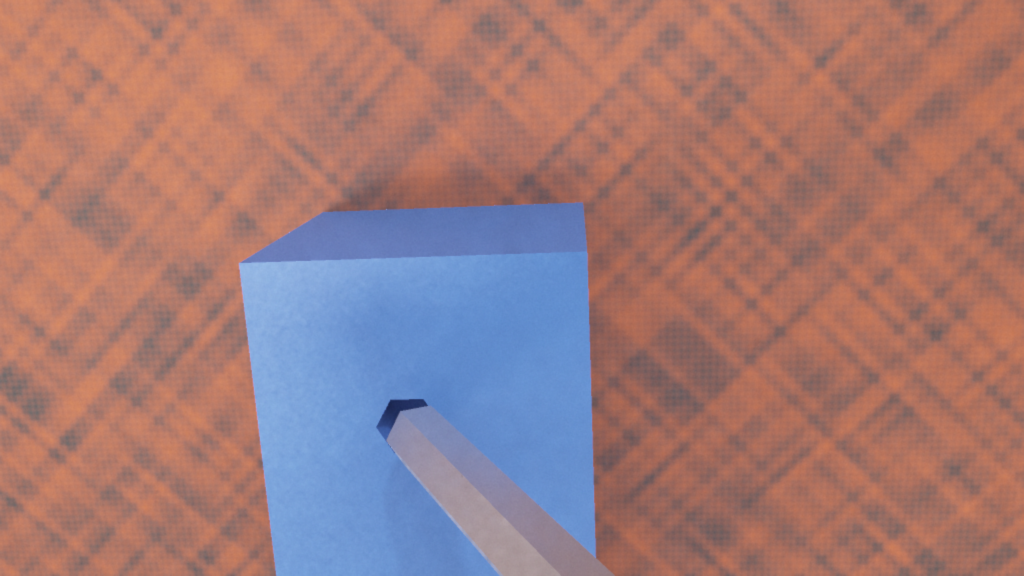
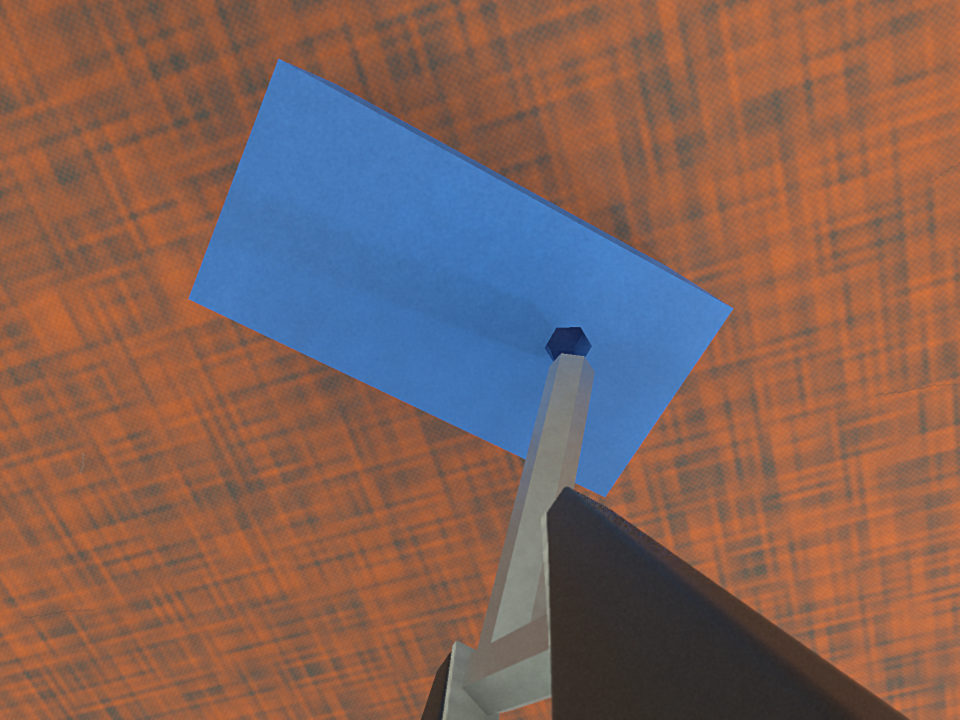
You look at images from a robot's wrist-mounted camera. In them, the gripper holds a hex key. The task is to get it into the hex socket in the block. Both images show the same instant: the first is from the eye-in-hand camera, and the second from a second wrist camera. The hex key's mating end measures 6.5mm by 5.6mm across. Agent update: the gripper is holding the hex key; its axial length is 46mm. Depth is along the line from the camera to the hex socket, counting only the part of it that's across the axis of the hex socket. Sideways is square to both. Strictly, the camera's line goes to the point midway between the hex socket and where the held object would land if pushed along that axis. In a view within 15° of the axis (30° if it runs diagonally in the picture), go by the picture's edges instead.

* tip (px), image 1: [415, 432]
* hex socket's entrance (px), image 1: [408, 426]
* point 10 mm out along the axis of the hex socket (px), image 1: [391, 466]
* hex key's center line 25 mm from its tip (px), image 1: [526, 548]
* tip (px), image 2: [572, 367]
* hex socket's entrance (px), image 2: [568, 347]
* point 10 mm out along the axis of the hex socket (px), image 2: [578, 370]
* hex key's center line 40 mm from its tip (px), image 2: [511, 647]
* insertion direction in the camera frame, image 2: [0.00, -0.33, 0.95]
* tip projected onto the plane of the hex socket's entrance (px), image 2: [568, 358]
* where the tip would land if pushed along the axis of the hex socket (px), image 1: [421, 417]
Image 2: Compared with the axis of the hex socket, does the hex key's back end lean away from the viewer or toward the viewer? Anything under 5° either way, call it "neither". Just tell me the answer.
away
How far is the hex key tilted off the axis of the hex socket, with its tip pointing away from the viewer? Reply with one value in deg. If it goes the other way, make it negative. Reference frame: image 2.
-18
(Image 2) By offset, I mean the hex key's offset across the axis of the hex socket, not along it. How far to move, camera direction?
1.6 mm toward the camera.
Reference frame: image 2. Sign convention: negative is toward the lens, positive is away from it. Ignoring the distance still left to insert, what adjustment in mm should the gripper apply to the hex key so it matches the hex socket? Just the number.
-1.6
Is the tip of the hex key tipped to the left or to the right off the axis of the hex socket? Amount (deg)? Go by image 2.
right, 24°
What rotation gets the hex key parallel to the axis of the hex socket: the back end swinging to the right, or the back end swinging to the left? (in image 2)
right
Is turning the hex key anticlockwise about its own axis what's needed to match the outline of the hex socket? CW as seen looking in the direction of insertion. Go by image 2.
yes
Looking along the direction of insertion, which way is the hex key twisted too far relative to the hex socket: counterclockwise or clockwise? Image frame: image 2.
clockwise
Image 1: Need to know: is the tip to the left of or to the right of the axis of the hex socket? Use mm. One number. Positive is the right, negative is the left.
0.9
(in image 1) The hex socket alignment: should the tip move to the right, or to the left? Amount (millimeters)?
left, 0.9 mm
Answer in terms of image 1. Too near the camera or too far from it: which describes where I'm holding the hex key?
Too near the camera.
